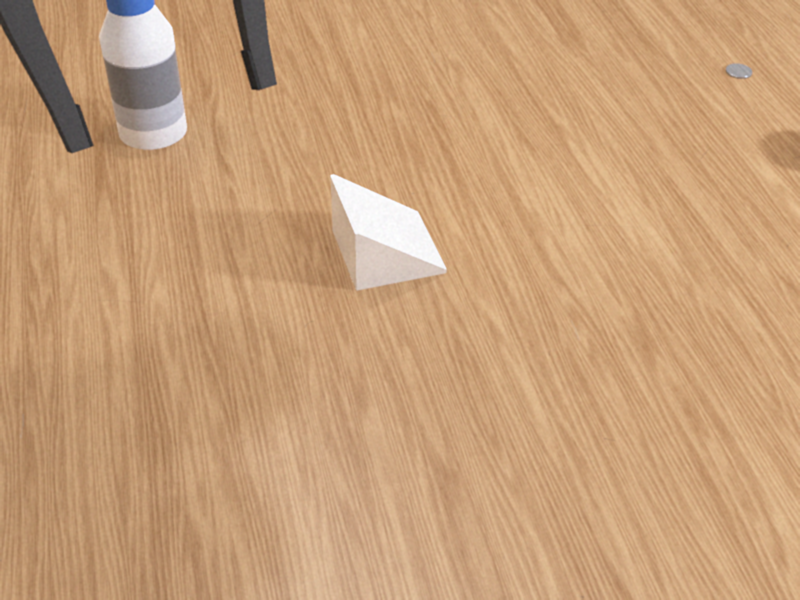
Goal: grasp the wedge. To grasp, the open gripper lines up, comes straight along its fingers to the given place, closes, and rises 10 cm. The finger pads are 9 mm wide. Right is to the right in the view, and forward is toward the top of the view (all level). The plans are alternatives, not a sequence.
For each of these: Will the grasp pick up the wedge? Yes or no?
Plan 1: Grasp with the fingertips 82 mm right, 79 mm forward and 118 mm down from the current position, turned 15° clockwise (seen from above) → No
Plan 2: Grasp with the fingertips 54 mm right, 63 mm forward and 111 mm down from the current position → No
